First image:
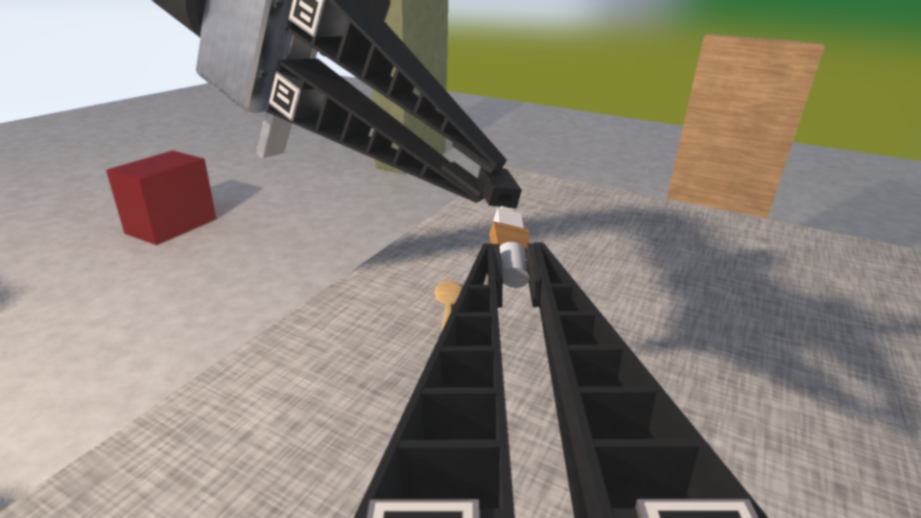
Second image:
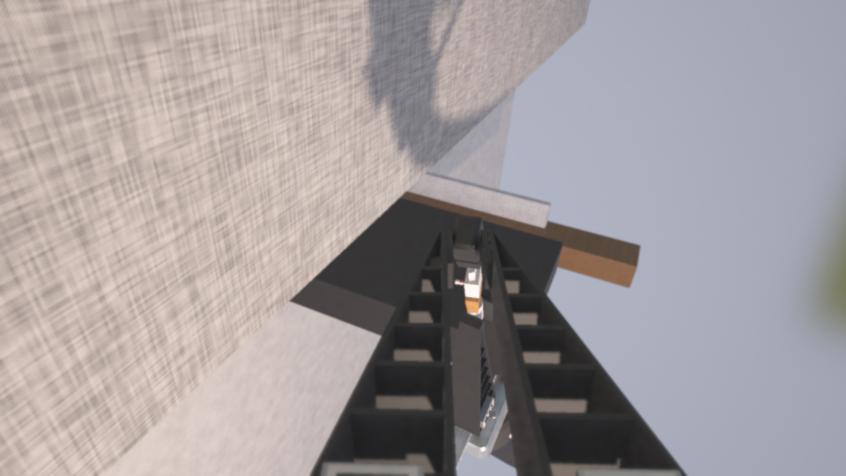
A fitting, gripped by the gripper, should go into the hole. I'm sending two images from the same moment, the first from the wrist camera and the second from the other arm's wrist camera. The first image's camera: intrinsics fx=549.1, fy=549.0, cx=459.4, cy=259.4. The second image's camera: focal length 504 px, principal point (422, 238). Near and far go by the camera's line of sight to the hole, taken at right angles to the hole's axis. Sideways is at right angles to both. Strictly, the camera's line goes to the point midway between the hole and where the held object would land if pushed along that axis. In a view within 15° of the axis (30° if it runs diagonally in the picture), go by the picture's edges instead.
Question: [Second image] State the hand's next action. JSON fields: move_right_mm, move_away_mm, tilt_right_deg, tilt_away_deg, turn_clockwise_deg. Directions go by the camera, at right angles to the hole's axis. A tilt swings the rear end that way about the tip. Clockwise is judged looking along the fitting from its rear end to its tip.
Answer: {"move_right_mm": 1.4, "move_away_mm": 2.4, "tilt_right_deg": 6, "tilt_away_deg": 11, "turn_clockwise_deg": -3}
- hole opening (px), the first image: (505, 197)
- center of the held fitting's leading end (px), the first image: (506, 210)
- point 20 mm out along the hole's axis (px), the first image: (519, 220)
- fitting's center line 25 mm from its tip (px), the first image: (510, 240)
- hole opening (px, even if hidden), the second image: (471, 252)
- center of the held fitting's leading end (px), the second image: (472, 267)
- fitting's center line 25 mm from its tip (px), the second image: (474, 293)
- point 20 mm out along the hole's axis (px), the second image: (475, 267)
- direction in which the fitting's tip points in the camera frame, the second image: [-0.12, -0.52, -0.85]
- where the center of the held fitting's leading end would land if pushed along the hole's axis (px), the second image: (469, 259)
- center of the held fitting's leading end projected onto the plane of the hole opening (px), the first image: (498, 197)
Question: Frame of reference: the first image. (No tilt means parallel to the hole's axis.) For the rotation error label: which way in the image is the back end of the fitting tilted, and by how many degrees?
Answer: Left, 9°
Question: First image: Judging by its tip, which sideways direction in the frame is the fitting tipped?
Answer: Right
